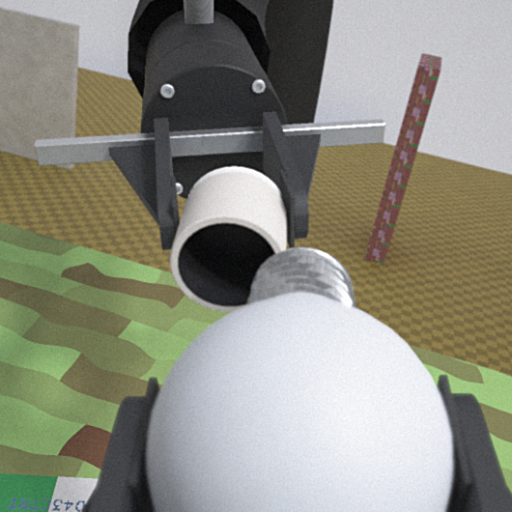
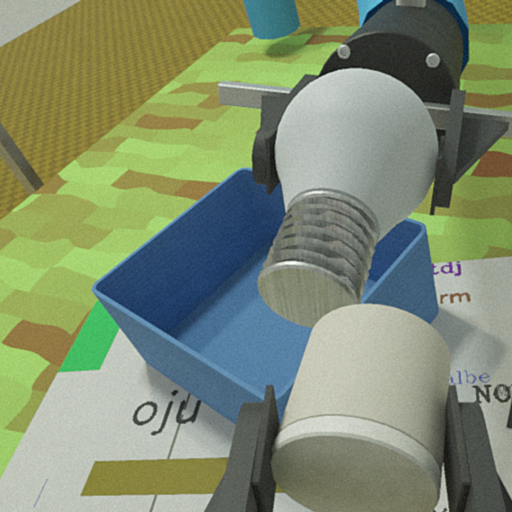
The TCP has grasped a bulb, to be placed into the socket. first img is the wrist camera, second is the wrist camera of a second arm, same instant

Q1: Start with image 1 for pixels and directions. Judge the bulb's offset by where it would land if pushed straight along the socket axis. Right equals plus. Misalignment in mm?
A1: 19.6 mm

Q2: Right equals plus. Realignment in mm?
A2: -19.6 mm

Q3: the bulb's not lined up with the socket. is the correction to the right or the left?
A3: to the left

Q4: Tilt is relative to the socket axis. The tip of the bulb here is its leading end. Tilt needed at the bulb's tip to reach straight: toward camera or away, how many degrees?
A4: Toward, 9.1°

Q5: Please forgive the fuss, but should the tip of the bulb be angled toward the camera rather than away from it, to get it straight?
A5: Yes

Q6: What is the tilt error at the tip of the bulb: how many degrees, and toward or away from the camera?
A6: 9.1° away from the camera

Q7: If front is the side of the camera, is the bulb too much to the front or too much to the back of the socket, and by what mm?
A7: Too much to the front, 2.1 mm.

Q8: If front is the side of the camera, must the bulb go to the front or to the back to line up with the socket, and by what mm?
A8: To the back, 2.1 mm.

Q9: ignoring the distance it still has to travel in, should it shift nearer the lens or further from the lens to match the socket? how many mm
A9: further from the lens, 2.1 mm

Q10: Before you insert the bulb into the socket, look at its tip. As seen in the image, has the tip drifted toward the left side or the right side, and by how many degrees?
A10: The right side, 2.4 degrees

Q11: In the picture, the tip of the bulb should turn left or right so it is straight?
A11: left

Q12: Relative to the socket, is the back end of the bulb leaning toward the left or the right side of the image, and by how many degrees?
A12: Toward the left side, 2.4 degrees
